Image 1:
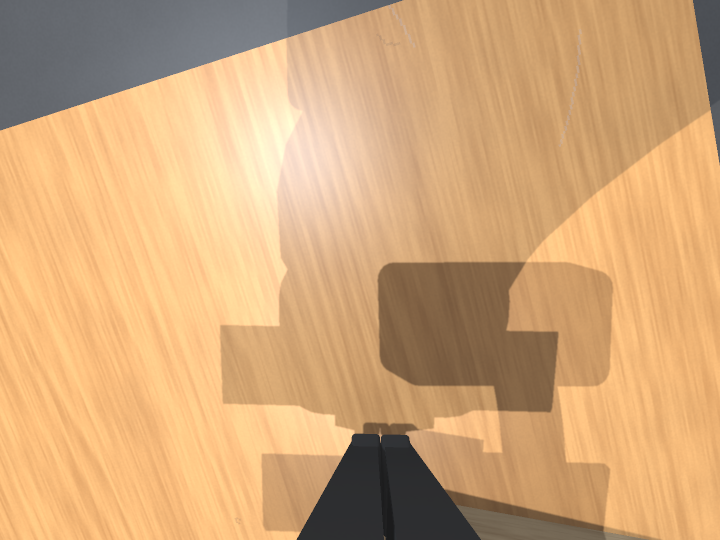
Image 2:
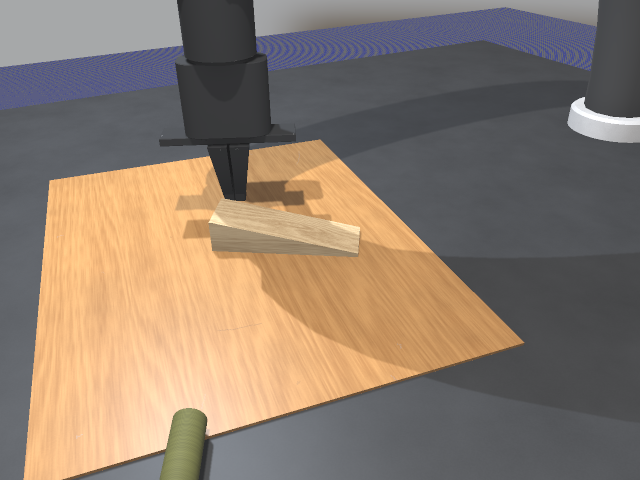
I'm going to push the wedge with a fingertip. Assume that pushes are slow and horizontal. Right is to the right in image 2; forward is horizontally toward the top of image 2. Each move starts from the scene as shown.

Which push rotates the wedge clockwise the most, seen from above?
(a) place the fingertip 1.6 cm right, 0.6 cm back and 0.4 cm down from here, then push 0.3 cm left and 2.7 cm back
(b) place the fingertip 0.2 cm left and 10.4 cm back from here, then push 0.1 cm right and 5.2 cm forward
(b)

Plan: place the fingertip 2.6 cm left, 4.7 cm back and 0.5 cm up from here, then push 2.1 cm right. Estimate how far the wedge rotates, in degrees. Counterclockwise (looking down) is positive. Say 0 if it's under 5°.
0

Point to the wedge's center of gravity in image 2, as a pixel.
(269, 230)

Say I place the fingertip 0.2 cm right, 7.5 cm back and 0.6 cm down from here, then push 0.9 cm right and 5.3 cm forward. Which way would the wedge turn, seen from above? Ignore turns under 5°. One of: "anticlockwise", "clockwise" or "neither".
clockwise

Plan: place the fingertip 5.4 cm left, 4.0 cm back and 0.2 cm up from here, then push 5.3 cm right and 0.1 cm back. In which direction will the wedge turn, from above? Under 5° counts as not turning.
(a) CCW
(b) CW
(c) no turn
c

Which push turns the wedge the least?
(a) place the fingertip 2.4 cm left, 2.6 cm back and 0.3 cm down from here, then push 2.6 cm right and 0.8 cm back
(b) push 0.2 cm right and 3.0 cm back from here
(a)

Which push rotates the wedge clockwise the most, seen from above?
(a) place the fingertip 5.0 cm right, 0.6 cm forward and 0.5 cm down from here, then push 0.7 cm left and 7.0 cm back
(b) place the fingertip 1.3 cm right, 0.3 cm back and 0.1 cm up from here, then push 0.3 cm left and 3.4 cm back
(a)
